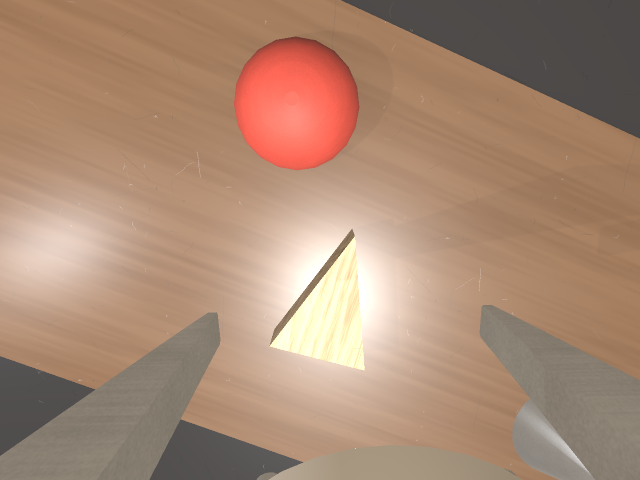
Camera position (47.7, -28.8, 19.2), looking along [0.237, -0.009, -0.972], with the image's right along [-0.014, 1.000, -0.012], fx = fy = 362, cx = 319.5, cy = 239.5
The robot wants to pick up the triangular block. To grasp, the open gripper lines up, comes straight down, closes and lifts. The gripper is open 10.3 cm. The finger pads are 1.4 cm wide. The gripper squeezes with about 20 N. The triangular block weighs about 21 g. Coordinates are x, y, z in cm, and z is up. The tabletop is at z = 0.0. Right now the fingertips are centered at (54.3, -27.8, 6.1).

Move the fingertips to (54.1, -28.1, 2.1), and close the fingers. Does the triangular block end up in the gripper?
No

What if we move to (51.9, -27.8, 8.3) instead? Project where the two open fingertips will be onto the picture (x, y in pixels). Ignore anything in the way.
(196, 291) and (517, 282)

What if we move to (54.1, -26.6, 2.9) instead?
(263, 293) and (477, 287)

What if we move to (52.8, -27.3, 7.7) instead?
(216, 310) and (517, 301)

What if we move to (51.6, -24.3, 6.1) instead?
(306, 263) and (582, 255)

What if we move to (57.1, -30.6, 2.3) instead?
(189, 341) and (388, 336)

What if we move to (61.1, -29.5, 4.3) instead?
(202, 435) and (413, 431)

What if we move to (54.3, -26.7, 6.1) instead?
(245, 327) and (507, 320)

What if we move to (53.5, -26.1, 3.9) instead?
(268, 289) and (498, 283)
